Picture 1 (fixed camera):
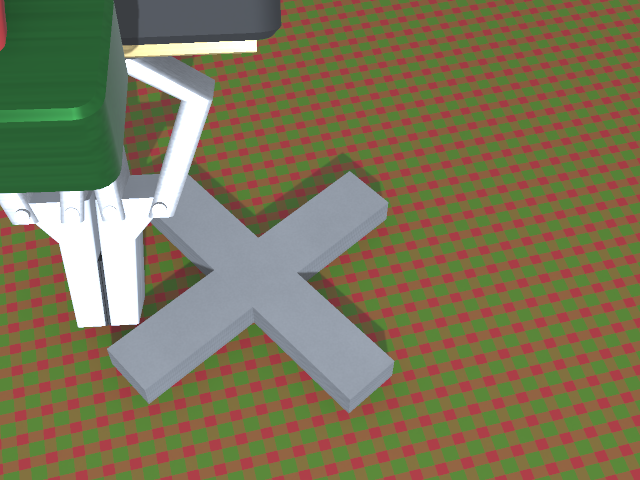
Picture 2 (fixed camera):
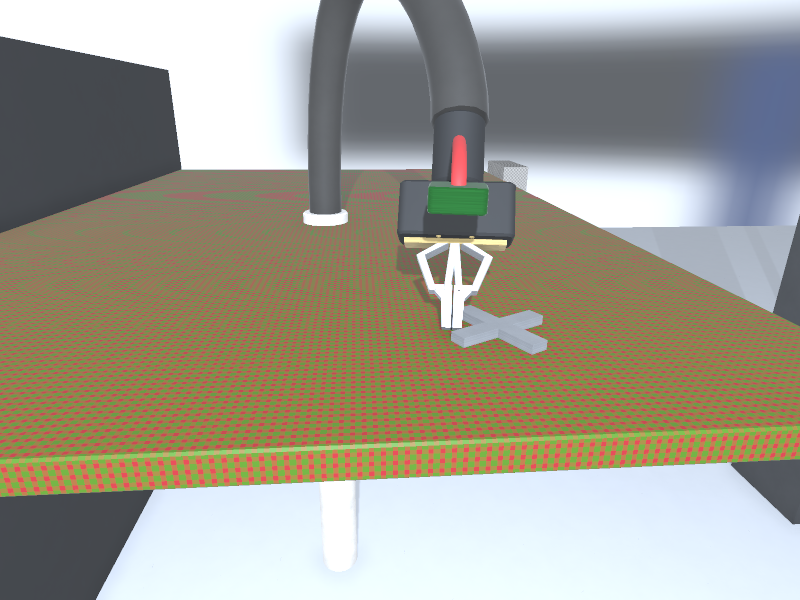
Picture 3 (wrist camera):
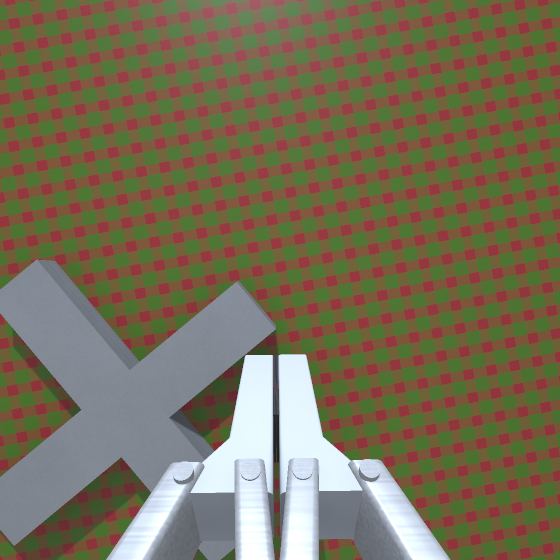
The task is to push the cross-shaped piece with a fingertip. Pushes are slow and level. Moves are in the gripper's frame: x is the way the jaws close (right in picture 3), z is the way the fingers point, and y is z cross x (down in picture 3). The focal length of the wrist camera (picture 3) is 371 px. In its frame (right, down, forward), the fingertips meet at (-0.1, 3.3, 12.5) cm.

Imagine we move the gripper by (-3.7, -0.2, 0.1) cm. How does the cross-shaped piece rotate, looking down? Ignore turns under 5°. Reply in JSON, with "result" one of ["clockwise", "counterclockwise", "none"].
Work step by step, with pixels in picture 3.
The push goes from (275, 378) to (166, 373).
In picture 3, it goes mostly left.
The center of mass is at (131, 408).
The push's line passes above the center of mass.
Pushing left, above the center of mass, turns it counterclockwise.
Answer: {"result": "counterclockwise"}

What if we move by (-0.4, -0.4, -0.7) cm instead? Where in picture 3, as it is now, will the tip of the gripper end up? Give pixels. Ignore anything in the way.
(264, 386)

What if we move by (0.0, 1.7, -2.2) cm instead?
(276, 470)

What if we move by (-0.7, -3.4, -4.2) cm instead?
(241, 409)
